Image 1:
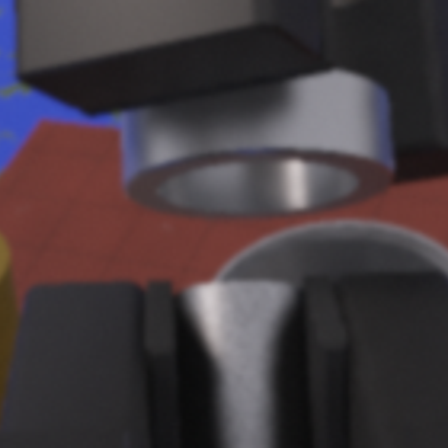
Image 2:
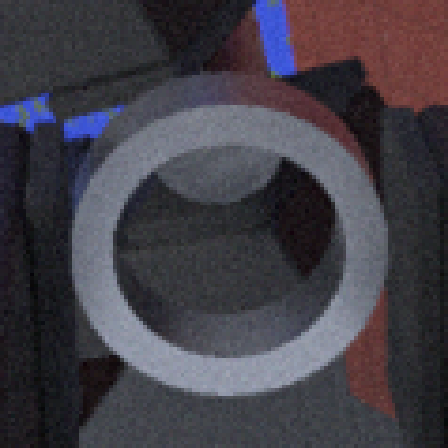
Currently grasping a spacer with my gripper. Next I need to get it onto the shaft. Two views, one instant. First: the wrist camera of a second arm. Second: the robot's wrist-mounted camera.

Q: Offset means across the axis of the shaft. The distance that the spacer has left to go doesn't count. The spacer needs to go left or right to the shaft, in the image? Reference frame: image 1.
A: Left
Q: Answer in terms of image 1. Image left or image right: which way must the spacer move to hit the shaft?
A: Image left
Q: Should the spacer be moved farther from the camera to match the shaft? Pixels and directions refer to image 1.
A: Yes
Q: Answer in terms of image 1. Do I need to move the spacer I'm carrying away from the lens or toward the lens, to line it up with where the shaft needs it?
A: I need to move it away from the lens.
